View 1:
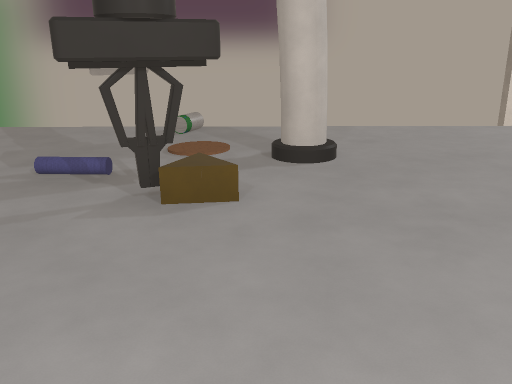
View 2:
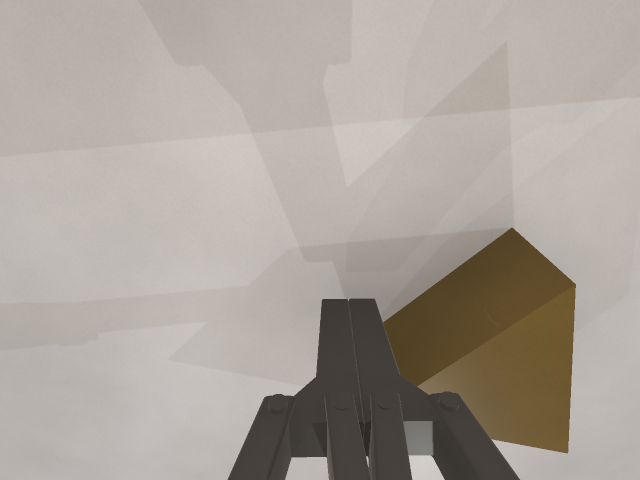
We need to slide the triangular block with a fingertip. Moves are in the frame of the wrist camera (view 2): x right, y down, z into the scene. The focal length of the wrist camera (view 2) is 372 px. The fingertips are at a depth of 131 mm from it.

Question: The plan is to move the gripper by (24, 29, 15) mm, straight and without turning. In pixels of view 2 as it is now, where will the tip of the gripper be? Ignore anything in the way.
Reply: (406, 379)

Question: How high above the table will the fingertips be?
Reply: 13 mm

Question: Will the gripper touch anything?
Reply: Yes.

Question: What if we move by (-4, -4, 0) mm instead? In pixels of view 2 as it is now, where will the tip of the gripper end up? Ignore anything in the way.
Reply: (336, 301)

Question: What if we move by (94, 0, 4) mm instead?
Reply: (605, 312)

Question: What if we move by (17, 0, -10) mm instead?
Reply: (401, 319)

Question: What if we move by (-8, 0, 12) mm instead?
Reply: (325, 307)
